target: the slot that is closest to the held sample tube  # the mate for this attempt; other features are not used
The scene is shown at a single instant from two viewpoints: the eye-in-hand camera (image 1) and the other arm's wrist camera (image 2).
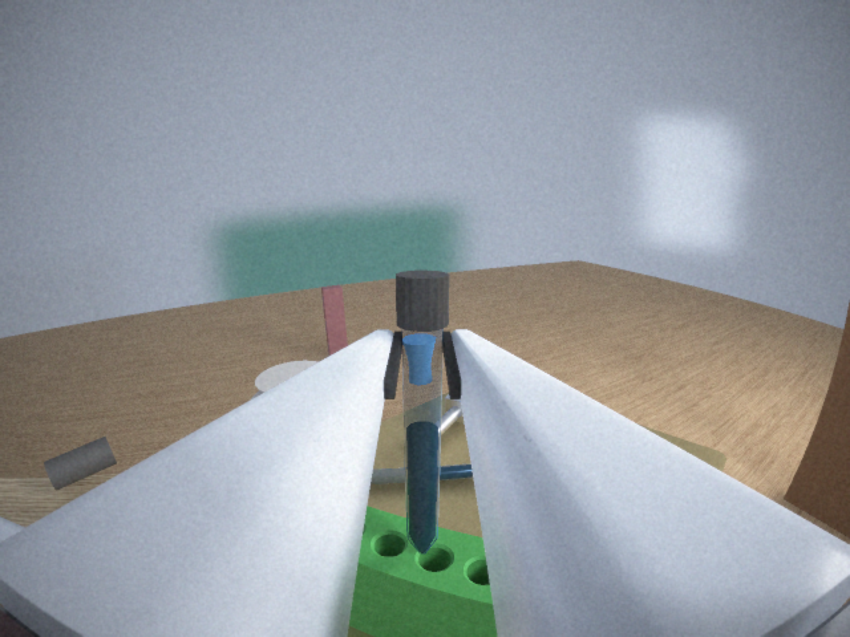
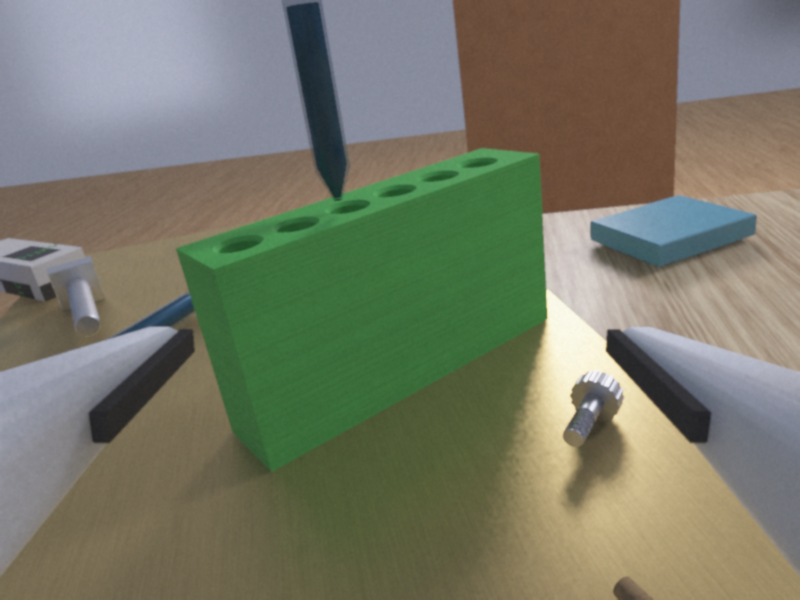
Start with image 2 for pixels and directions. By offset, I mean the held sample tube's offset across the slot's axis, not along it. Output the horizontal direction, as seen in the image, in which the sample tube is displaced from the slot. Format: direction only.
left
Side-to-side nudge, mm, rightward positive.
2.5 mm
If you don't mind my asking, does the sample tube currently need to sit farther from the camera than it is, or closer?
farther
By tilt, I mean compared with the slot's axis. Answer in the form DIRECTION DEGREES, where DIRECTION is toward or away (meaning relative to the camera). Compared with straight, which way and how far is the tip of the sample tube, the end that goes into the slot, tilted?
toward 2
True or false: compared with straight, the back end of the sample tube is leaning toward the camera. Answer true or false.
false
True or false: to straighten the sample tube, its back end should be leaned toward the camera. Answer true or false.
true
